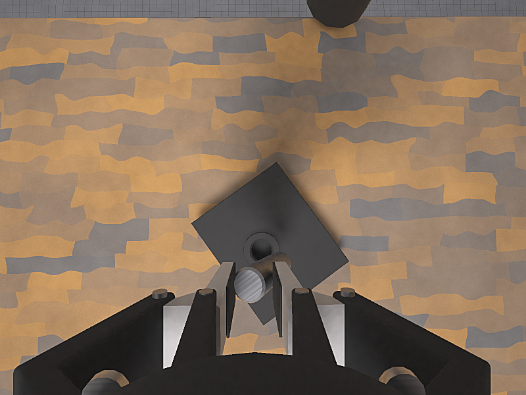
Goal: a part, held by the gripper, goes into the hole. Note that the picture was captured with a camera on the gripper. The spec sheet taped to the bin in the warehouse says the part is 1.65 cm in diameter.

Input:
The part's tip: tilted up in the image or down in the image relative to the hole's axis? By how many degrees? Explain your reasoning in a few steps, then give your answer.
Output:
Tip at (280,263)
50 mm back along its center line: (257,278)
If it were straight, that would be at (290,284)
The difference has a component of 4.7 px up in the image
At about 1.97 px/mm, that's 4.7 / 1.97 = 2.4 mm
Its rear end leans asin(2.4 / 50) = 3° that way, so its tip points down in the image
Answer: 3° down

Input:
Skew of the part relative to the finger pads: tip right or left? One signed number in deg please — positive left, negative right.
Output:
-19

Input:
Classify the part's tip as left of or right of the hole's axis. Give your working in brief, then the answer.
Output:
Tip at (280,263), hole at (261,250)
Gap along the axis ≈ 37.1 mm
Pushed straight in, it lands at (275,253)
Its miss has a component of 13.9 px right
Scale that way ≈ 1.16 px/mm
Offset = 13.9 / 1.16 = 12.0 mm
Answer: Right

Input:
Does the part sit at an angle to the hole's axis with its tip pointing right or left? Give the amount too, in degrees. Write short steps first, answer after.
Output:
Tip at (280,263)
50 mm back along its center line: (257,278)
If it were straight, that would be at (290,284)
The difference has a component of 32.4 px left
At about 1.93 px/mm, that's 32.4 / 1.93 = 16.8 mm
Its rear end leans asin(16.8 / 50) = 20° that way, so its tip points right
Answer: 20° right

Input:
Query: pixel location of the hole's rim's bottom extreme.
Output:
(261,261)

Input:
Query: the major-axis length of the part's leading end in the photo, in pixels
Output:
21

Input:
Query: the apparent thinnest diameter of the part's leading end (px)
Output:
19

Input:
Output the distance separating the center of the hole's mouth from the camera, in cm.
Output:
21.9 cm

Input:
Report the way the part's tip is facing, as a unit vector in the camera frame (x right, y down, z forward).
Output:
[0.32, 0.09, 0.94]

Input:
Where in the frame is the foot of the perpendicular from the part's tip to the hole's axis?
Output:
(263,259)
